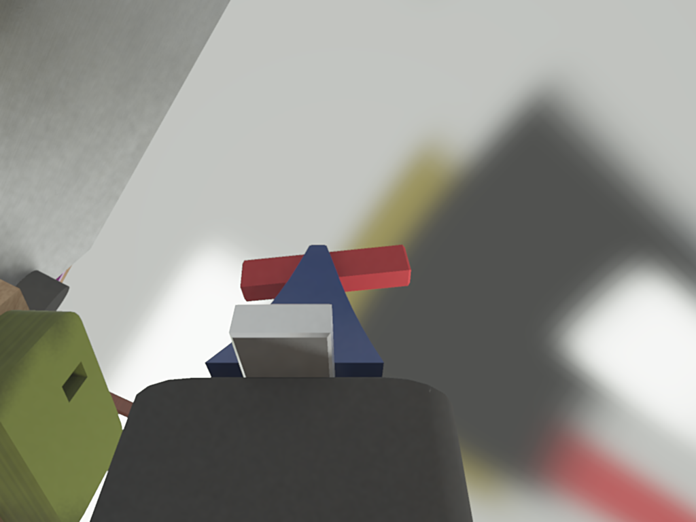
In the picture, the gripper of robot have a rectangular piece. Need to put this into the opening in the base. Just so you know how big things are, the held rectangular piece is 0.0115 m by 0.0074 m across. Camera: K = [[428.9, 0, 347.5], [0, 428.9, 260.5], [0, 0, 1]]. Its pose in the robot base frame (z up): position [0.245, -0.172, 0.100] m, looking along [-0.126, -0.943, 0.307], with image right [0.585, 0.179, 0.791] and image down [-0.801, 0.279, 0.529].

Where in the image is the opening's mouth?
(75, 381)
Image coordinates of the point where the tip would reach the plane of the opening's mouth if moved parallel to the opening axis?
(45, 276)
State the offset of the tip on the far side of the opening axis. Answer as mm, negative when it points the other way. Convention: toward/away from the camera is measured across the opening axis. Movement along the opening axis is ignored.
-23.2
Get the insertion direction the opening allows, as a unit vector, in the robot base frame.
[-0.57, -0.19, -0.80]
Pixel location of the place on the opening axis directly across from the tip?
(251, 386)
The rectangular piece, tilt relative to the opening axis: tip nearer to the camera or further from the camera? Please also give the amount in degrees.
1 degree nearer
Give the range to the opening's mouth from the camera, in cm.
18.8 cm
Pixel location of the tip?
(243, 281)
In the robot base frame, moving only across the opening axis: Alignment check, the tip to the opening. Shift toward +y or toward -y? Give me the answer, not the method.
-y
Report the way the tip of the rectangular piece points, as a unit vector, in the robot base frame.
[-0.66, -0.12, -0.74]
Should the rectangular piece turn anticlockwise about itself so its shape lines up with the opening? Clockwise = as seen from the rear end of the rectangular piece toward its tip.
No
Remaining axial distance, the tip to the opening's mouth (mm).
63.8 mm
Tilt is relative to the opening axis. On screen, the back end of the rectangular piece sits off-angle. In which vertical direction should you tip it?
Down
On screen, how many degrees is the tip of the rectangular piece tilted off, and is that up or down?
7°, down
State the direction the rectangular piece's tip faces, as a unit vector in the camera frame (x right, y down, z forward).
[-0.99, 0.10, -0.04]
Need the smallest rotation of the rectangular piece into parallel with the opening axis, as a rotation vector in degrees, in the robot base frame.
[-3, -6, 3]
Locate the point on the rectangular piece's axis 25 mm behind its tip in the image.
(320, 273)
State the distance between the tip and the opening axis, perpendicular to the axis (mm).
42.0
